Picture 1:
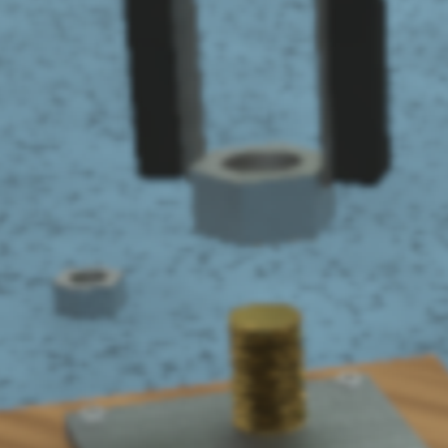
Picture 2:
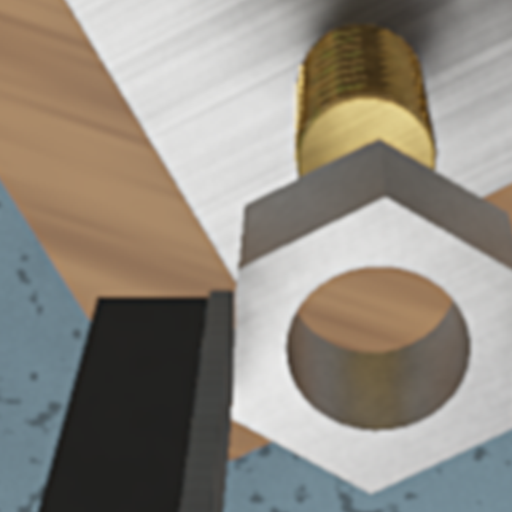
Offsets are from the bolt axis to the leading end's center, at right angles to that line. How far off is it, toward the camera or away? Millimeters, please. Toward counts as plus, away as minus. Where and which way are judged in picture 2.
-4 mm
